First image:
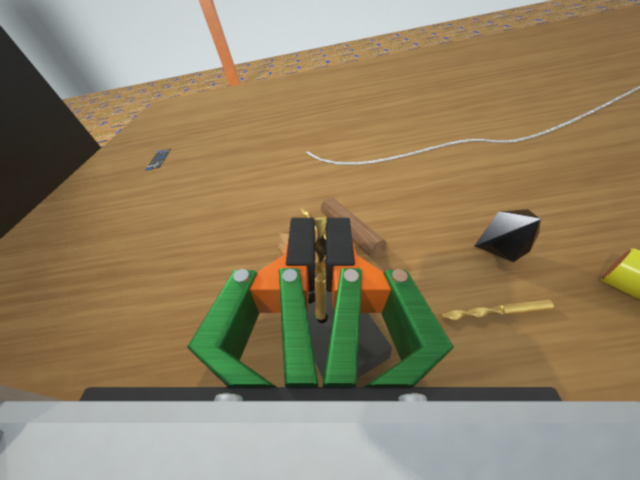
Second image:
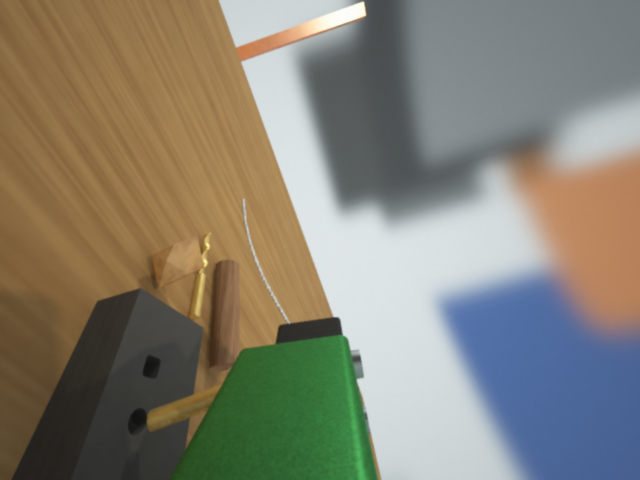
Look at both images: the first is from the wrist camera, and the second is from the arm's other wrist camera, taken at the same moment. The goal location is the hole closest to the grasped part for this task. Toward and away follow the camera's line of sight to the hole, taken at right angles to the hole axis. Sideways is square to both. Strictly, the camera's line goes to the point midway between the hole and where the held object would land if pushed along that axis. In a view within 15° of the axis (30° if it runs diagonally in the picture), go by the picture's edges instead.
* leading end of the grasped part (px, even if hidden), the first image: [320, 316]
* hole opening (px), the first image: [322, 317]
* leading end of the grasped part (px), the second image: [150, 421]
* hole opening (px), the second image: [137, 421]
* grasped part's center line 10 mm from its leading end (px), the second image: [190, 406]
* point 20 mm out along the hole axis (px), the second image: [207, 403]
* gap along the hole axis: 0.46 cm
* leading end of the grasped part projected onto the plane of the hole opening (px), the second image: [134, 425]
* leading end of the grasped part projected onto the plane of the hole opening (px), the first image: [322, 320]
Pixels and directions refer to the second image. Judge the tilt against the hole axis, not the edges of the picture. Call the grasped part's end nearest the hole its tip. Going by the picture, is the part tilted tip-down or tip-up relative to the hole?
tip-down
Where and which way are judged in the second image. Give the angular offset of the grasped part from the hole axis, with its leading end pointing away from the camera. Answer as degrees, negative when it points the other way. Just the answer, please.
-15.4
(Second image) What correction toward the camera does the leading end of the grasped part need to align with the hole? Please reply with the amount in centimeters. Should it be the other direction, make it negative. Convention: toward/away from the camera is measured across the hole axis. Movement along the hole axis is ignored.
-0.11
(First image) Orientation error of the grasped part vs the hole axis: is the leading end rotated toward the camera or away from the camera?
toward
